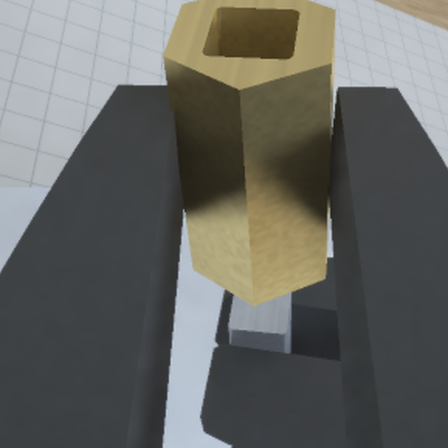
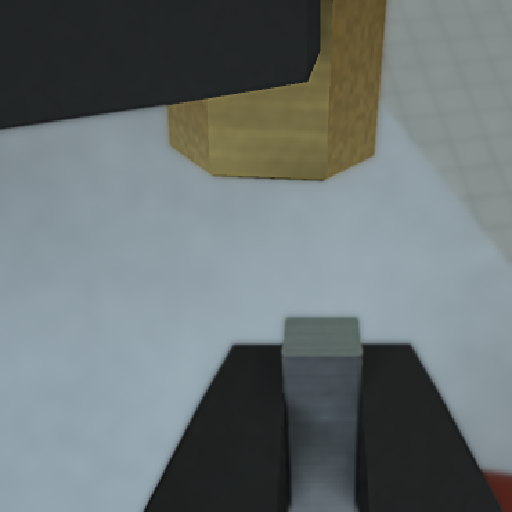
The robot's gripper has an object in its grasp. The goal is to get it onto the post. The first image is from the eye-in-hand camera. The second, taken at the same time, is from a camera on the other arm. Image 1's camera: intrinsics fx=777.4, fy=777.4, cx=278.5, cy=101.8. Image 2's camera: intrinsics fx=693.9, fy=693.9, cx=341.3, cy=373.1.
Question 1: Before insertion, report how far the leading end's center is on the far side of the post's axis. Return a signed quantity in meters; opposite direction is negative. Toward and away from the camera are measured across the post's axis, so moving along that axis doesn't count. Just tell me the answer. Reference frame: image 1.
-0.005

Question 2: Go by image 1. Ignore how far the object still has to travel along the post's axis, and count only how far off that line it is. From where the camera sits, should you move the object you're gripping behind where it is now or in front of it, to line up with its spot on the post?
Behind

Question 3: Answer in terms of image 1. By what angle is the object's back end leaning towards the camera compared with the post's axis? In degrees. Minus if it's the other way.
-3

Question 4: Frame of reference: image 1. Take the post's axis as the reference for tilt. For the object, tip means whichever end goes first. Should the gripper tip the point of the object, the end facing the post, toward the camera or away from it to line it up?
Away from it
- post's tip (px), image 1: (260, 306)
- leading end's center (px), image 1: (263, 245)
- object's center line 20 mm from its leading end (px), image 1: (258, 140)
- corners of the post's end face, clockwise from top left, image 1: (236, 279), (292, 284), (286, 334), (227, 328)
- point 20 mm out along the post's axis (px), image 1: (259, 228)
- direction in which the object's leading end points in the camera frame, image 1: [0.02, 0.78, 0.63]
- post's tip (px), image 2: (322, 335)
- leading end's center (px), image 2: (273, 153)
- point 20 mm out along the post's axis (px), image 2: (321, 173)
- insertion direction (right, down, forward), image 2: [-0.01, 0.83, 0.56]
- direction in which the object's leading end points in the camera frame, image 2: [-0.05, 0.84, 0.54]
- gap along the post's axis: 0.022 m
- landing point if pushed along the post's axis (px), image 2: (281, 340)
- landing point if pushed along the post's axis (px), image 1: (264, 333)

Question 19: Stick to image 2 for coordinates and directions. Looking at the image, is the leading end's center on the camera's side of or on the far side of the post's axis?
camera's side
